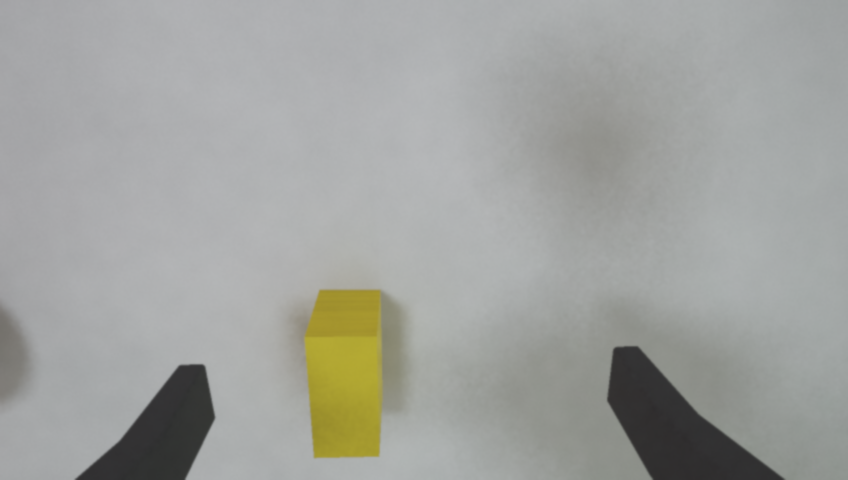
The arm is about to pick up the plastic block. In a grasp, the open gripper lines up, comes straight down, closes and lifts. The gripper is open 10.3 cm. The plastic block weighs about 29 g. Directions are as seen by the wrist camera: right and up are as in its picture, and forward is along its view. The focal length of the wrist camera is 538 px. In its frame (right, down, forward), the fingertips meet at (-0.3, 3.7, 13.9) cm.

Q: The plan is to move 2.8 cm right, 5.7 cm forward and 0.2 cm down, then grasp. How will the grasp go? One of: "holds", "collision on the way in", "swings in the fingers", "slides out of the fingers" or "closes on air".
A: collision on the way in

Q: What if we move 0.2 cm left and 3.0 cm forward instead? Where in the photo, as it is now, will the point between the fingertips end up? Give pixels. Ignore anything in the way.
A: (409, 358)

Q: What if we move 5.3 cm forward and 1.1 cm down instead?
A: (415, 373)
